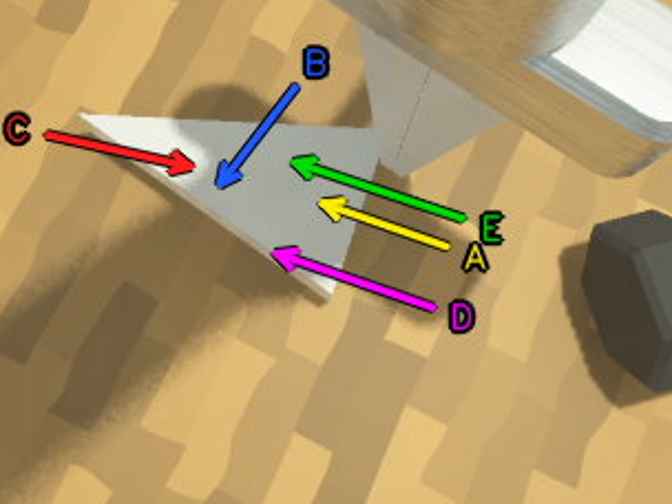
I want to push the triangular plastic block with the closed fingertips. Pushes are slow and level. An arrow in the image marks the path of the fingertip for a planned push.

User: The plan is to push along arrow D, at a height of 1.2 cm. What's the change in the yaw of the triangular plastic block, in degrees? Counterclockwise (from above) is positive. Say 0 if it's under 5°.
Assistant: -23
